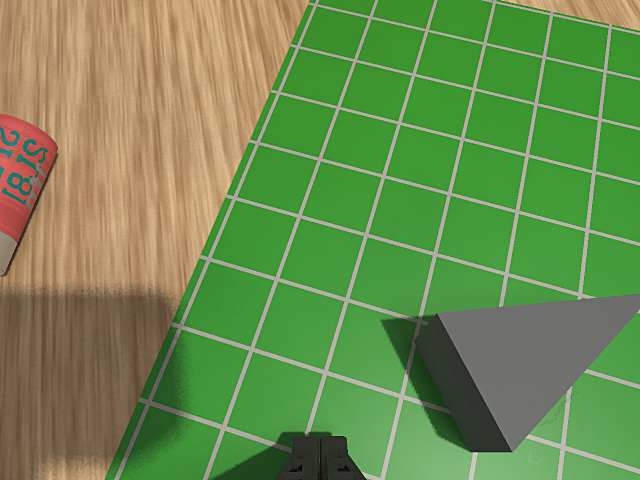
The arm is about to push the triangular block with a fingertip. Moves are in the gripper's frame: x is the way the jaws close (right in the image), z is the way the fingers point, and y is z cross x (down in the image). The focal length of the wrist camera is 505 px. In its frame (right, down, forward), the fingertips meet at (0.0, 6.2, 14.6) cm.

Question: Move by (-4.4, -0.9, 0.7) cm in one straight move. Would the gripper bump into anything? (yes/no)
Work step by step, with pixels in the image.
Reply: Path of the gripper's tip: (319, 453) to (171, 412)
Height above the table: 0.9 cm to 0.9 cm
Nothing is in the way.
Answer: no
